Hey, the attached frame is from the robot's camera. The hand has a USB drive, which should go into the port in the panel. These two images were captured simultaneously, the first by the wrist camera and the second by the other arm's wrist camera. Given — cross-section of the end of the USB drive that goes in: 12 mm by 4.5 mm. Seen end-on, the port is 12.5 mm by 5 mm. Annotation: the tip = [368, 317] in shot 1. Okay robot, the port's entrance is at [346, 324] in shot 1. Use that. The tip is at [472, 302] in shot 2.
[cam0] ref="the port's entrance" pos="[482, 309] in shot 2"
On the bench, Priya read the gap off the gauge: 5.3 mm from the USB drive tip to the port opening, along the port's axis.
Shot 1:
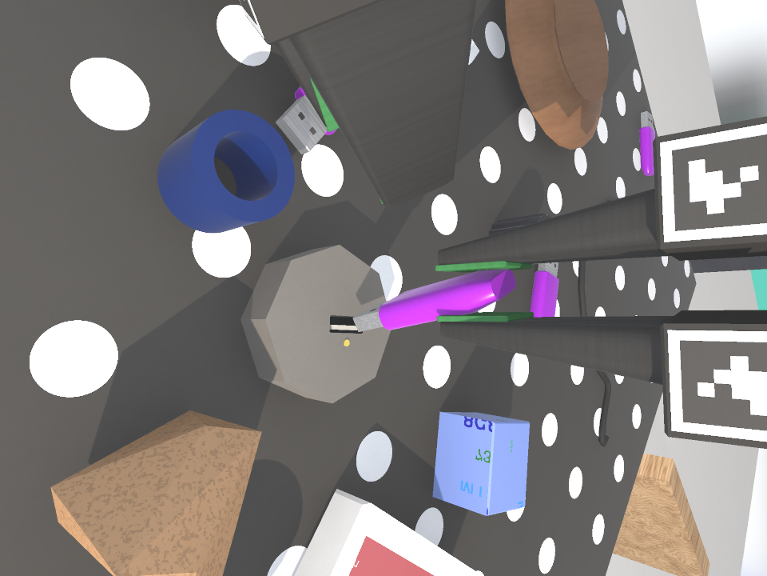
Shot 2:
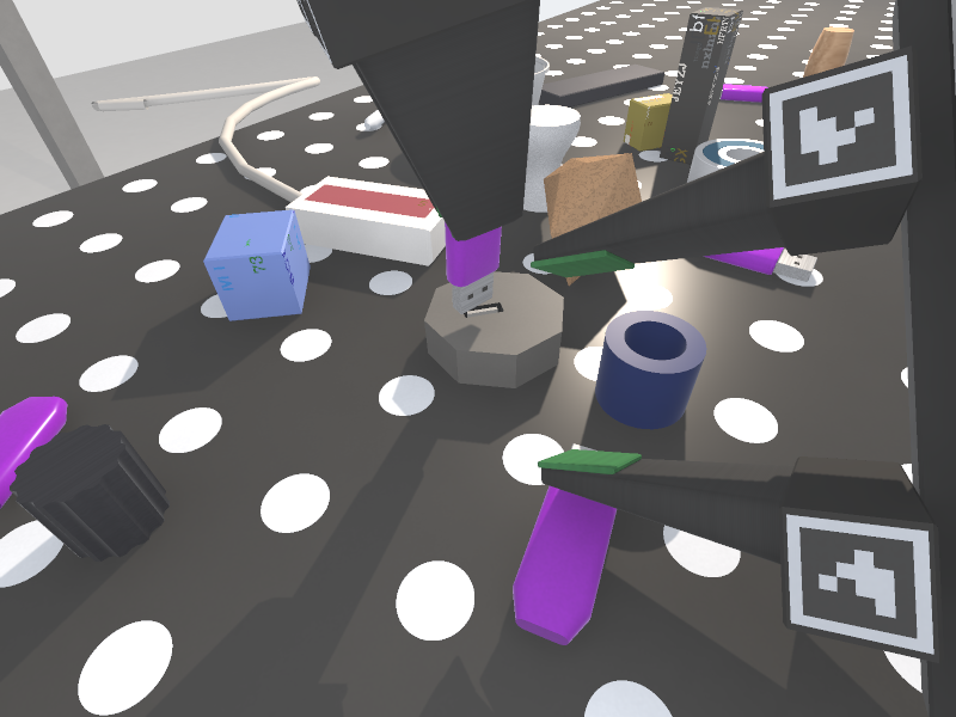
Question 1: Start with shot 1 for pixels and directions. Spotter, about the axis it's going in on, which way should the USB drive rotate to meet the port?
Clockwise
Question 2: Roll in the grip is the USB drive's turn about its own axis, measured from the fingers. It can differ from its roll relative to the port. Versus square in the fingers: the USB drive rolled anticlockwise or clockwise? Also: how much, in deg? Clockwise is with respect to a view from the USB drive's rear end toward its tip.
19° anticlockwise
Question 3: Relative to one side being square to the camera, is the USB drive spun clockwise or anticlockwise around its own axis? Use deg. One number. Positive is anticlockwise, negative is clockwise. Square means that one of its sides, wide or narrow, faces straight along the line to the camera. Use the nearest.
12
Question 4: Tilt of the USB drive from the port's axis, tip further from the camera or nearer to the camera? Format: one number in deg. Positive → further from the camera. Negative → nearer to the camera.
0
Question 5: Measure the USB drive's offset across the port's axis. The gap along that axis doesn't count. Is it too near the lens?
No
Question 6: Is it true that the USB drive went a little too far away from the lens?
Yes
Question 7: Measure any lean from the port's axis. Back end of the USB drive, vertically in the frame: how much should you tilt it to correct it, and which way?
9°, down
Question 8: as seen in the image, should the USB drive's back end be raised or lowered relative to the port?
it should be lowered.
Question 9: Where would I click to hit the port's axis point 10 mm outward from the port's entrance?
[369, 325]
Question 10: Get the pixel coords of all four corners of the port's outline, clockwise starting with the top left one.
[330, 315], [363, 317], [362, 333], [329, 332]
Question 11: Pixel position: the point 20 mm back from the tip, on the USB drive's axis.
[419, 304]
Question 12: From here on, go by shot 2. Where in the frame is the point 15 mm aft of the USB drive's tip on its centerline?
[473, 264]
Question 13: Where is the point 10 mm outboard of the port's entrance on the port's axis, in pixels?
[482, 283]
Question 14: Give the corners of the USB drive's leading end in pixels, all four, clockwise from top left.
[452, 306], [483, 289], [492, 297], [461, 315]
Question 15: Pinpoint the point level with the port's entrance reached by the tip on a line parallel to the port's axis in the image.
[473, 316]
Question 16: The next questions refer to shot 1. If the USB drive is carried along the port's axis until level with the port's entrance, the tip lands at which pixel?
[356, 317]
